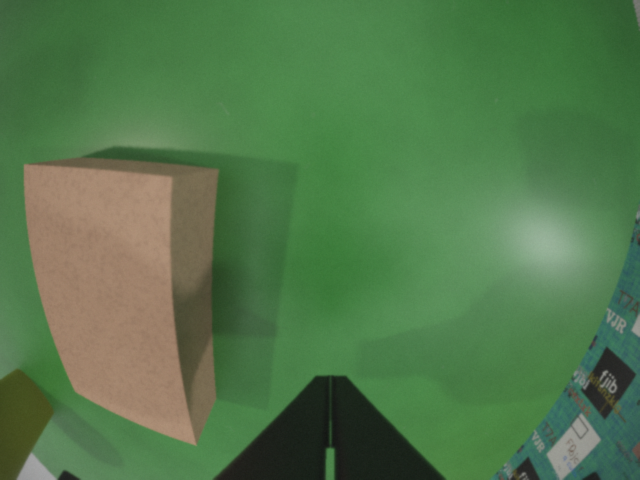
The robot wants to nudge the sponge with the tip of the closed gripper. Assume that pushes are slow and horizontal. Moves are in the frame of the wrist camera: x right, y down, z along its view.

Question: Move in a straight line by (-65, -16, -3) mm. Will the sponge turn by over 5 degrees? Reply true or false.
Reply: false

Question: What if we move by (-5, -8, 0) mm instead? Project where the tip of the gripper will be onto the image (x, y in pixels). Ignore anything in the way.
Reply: (314, 357)

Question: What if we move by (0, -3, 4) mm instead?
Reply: (330, 365)

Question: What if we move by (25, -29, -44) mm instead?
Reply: (483, 336)
